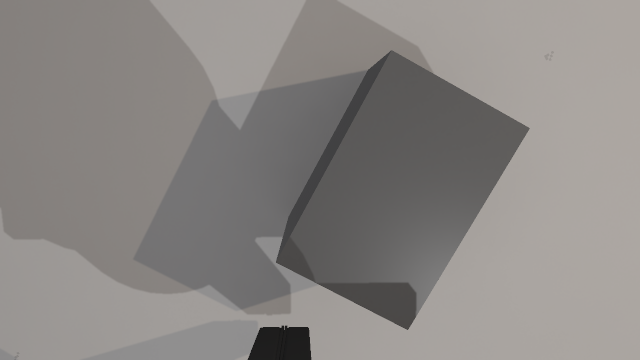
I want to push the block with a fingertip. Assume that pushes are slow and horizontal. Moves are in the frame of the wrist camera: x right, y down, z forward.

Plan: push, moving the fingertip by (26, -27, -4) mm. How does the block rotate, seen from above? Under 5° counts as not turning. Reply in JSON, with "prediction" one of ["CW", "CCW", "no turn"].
{"prediction": "CCW"}

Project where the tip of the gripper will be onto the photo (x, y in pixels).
(377, 251)
